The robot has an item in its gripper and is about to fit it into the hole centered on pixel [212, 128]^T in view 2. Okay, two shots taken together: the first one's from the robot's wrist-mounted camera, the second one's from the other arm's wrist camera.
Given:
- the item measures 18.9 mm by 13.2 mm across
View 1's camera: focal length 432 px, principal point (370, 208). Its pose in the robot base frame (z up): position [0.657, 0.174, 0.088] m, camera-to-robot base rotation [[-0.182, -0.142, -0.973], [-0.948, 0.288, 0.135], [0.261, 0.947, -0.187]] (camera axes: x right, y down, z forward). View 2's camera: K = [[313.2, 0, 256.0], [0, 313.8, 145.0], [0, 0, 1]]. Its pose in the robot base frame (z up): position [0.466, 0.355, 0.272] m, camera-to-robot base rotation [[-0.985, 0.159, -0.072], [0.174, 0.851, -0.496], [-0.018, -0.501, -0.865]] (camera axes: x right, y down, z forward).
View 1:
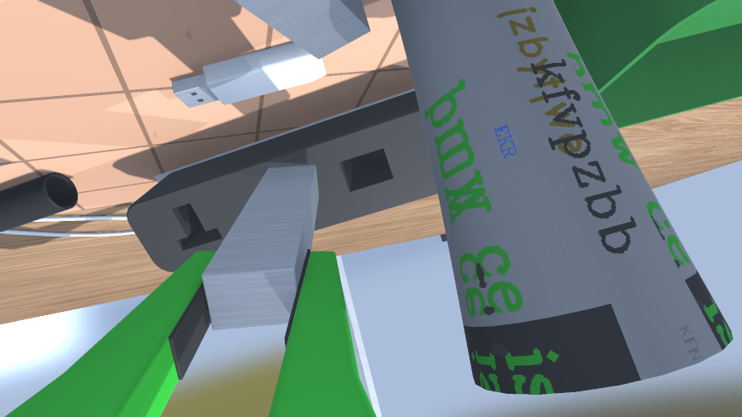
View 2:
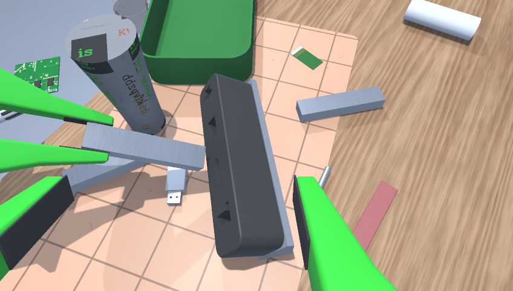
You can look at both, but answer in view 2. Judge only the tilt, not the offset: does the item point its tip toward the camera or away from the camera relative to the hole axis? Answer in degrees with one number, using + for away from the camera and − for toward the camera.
-6
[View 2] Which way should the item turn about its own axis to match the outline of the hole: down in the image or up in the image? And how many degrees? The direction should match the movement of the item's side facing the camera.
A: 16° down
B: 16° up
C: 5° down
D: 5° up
B
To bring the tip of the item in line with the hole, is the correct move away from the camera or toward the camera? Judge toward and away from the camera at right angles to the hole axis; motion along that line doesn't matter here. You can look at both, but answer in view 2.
Away
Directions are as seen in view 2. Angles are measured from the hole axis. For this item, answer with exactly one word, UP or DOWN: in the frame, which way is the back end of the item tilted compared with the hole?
UP
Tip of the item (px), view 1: (294, 182)
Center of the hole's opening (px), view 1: (366, 170)
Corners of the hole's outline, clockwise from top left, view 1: (338, 162), (383, 148), (393, 178), (349, 192)
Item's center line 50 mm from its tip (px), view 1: (277, 228)
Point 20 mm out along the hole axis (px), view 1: (365, 188)
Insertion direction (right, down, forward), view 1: [0.00, -0.42, 0.91]
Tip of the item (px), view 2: (202, 159)
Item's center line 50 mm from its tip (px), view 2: (141, 147)
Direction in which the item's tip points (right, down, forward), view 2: [0.87, 0.20, 0.45]
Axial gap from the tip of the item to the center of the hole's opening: 9 mm
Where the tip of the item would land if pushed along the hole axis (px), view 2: (211, 160)
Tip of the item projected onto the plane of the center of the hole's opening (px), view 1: (297, 174)
